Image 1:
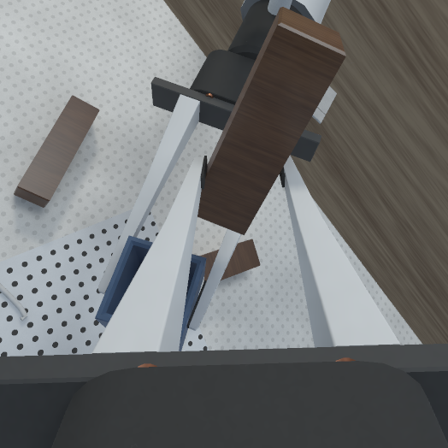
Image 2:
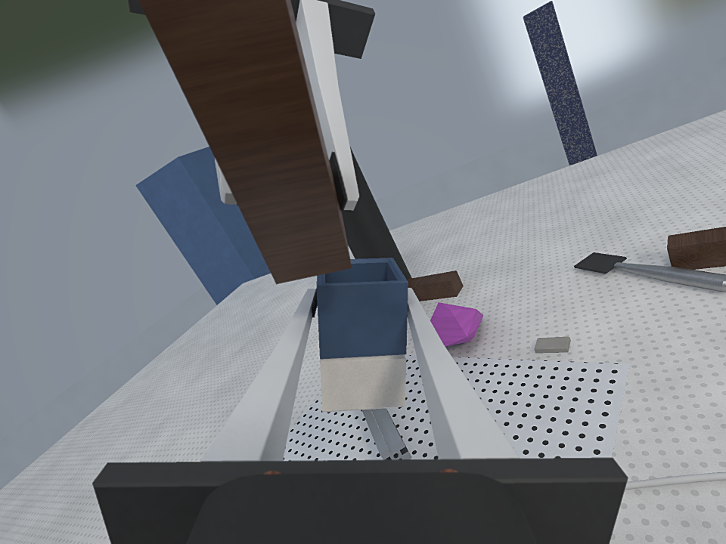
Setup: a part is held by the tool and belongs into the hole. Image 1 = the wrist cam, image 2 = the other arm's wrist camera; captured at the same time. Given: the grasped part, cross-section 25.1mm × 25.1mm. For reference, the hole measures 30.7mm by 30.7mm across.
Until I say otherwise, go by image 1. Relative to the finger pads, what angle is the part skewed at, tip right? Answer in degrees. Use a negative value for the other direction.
-24
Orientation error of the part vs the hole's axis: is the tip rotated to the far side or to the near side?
Near side
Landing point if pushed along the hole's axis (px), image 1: (218, 222)
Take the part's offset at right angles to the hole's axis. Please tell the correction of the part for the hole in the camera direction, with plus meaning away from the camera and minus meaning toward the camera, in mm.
-28.3 mm
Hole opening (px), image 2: (358, 269)
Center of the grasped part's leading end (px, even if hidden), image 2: (312, 251)
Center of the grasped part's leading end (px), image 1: (220, 207)
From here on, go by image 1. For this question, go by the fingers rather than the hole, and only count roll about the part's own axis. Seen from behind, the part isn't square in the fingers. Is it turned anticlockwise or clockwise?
clockwise
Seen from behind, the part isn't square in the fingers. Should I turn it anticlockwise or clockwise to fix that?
anticlockwise
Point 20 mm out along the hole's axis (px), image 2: (358, 226)
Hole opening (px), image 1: (153, 286)
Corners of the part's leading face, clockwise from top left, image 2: (278, 235), (341, 222), (349, 268), (279, 283)
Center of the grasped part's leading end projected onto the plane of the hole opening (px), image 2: (314, 301)
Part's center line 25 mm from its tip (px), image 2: (292, 193)
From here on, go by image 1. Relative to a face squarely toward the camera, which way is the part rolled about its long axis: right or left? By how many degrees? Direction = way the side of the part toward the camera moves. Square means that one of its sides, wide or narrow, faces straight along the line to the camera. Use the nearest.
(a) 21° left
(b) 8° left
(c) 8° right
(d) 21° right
c
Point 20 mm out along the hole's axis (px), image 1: (149, 275)
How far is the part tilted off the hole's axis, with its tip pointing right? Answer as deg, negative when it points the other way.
-20
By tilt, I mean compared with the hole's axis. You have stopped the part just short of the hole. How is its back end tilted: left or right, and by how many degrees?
Right, 20°
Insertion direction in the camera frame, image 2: [0.01, 0.95, 0.30]
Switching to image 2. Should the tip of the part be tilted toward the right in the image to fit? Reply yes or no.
no
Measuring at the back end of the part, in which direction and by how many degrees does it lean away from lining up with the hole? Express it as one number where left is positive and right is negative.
+10°
